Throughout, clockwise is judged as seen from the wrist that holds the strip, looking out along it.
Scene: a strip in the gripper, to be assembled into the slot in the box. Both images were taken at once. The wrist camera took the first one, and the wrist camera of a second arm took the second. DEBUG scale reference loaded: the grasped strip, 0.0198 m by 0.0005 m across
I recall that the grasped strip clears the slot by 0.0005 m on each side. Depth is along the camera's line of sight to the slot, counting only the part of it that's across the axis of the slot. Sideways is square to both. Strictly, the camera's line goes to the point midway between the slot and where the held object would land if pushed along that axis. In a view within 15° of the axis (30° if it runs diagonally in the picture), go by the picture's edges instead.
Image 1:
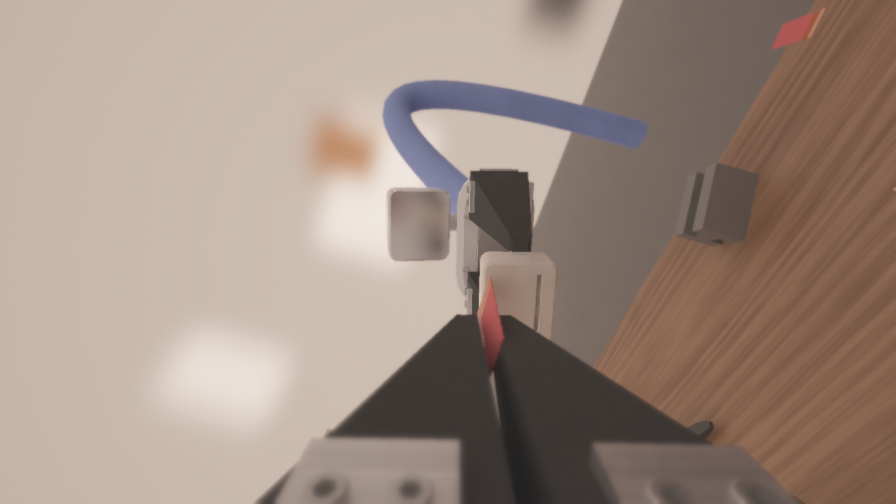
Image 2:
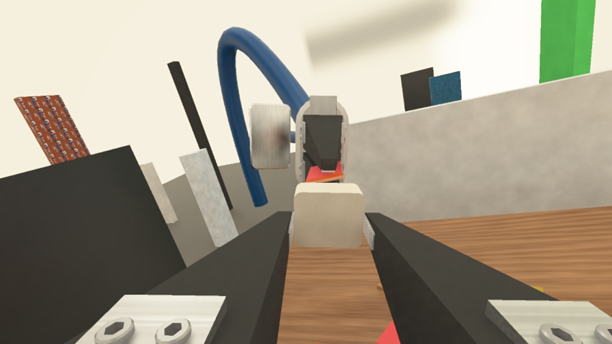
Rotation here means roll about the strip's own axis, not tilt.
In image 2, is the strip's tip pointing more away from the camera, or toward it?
toward
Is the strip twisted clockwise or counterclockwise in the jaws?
clockwise
